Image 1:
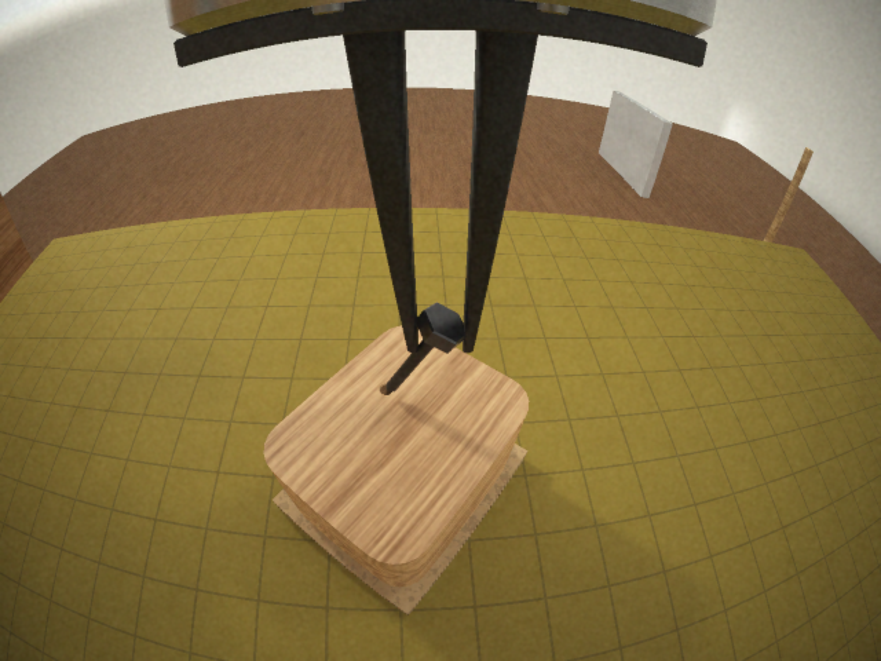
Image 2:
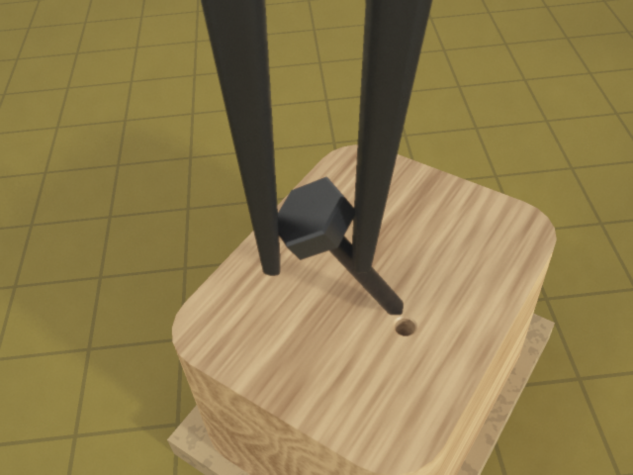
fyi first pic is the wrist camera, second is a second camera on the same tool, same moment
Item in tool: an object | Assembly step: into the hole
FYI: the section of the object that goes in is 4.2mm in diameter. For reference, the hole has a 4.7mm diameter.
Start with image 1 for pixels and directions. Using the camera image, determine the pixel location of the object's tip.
[388, 390]
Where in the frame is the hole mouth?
[386, 389]
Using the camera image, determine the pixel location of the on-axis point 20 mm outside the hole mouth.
[383, 353]
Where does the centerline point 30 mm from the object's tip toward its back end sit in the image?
[431, 340]
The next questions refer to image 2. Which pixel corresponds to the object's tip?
[399, 312]
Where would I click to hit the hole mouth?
[405, 326]
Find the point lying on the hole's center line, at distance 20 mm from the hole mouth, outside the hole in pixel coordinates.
[409, 268]
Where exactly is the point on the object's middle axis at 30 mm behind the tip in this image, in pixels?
[330, 236]
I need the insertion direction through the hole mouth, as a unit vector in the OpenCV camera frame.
[0.05, 0.67, 0.74]
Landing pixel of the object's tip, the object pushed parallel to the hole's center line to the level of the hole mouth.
[399, 318]
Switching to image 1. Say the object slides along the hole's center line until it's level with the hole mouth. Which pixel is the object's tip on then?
[388, 394]
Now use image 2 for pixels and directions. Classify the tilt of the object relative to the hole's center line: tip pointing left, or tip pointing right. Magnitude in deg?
Right, 28 deg
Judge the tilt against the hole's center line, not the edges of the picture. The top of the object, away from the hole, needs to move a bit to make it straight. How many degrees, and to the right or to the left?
28° to the right
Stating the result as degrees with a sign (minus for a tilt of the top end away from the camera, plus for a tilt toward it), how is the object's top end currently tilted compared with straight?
+6°
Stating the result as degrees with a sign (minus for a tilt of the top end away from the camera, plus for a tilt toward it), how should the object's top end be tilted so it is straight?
-6°
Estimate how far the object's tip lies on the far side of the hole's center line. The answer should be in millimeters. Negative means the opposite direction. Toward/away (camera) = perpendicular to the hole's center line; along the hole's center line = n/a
1.9
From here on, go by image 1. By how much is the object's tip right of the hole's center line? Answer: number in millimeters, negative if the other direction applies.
0.7
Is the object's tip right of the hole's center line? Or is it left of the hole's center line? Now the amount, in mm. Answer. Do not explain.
Right, 0.7 mm
